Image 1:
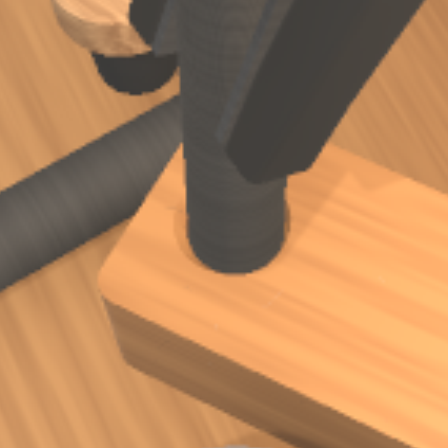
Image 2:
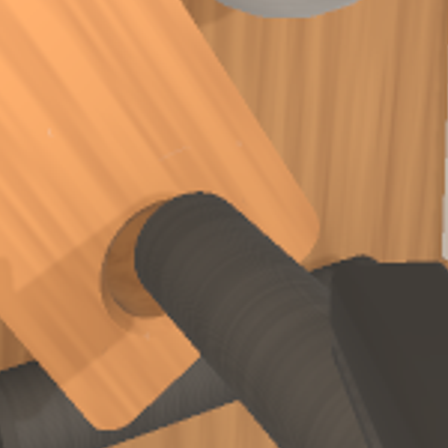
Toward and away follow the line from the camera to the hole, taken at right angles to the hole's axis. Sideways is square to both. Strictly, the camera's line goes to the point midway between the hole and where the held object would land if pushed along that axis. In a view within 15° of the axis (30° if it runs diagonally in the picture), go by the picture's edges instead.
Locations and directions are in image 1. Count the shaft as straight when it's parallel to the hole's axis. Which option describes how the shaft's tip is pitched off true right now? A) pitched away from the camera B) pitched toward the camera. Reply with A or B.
B
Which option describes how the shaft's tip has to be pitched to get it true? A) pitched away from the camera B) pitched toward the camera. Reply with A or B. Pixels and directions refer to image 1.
A
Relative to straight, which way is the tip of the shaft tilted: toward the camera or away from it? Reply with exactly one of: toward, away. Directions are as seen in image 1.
toward
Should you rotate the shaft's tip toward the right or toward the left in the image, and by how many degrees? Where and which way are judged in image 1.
Toward the right, 3.8°
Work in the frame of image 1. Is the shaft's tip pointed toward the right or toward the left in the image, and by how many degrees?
Toward the left, 3.8°
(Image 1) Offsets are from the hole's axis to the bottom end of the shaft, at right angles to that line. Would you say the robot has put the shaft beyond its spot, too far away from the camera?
No
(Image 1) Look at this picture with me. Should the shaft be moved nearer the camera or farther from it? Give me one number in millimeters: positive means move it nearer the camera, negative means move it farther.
-4.9 mm
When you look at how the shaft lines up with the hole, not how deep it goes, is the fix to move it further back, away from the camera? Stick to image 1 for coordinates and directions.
Yes
